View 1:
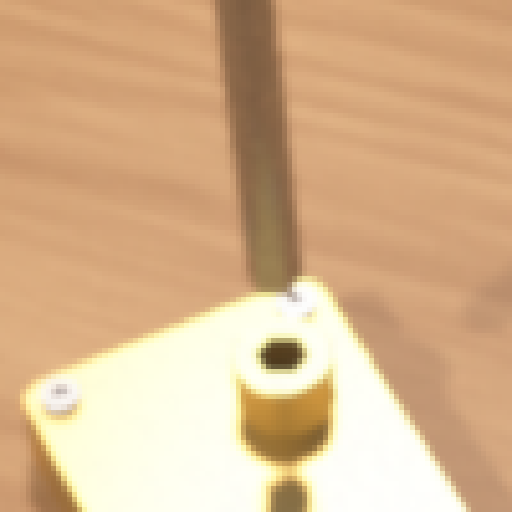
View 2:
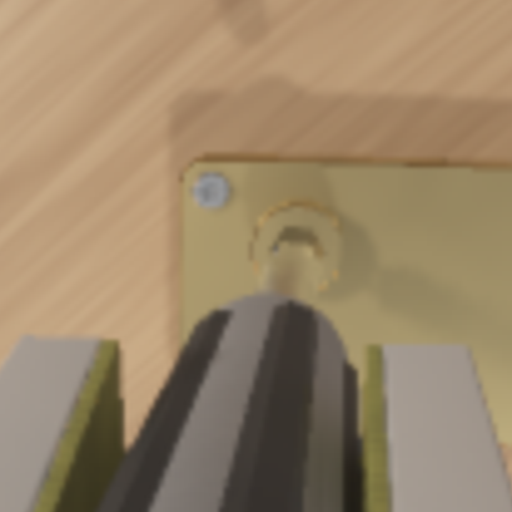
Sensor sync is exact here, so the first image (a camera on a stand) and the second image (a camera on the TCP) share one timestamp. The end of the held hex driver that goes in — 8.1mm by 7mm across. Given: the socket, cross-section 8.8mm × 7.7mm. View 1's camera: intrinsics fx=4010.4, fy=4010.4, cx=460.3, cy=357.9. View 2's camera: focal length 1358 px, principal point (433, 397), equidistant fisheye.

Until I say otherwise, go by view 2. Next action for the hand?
It's lined up and straight, so push it straight in.
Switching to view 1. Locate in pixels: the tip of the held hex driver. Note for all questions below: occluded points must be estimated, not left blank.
(275, 280)
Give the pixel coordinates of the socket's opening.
(282, 354)
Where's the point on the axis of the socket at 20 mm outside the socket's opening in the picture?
(272, 263)
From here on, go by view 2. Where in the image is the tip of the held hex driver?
(293, 265)
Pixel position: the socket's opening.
(297, 250)
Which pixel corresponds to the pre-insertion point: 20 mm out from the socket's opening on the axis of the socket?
(292, 270)
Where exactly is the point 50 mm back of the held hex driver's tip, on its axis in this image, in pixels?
(277, 334)
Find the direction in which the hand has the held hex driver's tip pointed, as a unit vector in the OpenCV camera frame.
[-0.06, -0.25, 0.97]
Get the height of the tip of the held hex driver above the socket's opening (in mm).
16 mm
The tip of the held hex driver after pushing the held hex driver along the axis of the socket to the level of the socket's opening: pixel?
(297, 249)
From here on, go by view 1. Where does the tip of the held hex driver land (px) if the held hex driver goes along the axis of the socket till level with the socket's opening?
(283, 354)
